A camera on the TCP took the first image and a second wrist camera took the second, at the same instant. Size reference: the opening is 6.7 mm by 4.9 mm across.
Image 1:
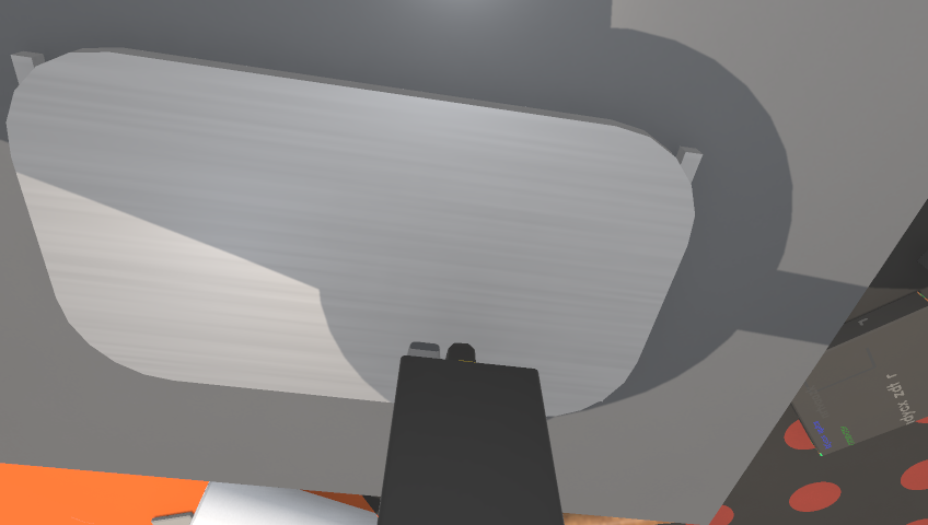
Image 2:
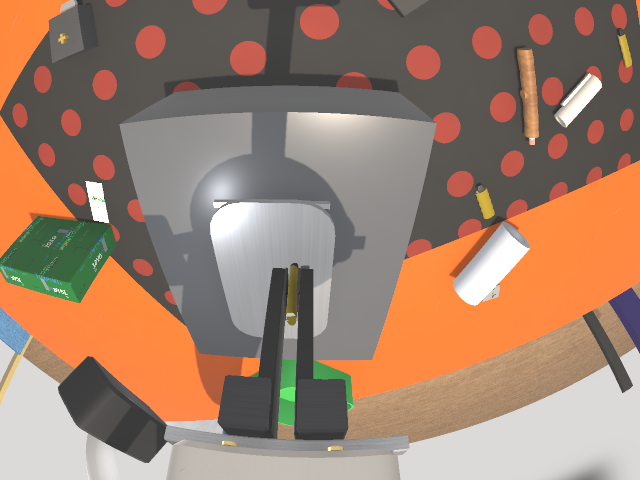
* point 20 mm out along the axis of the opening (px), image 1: (417, 431)
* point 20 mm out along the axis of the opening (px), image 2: (304, 296)
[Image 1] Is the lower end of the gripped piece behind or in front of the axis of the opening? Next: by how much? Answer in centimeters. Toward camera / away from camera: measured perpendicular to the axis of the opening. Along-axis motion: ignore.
0.48 cm in front
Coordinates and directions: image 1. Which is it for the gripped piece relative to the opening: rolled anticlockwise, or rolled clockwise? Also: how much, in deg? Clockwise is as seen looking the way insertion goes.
4° anticlockwise
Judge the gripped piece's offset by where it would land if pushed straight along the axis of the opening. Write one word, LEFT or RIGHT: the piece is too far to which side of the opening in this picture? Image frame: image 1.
RIGHT
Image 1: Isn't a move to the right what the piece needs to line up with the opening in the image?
No
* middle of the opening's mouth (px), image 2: (305, 269)
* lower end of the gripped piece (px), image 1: (460, 348)
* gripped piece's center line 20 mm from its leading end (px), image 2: (292, 292)
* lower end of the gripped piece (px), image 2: (294, 265)
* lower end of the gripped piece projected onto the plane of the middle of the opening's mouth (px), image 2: (295, 260)
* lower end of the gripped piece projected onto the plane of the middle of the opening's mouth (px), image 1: (461, 335)
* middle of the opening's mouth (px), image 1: (424, 352)
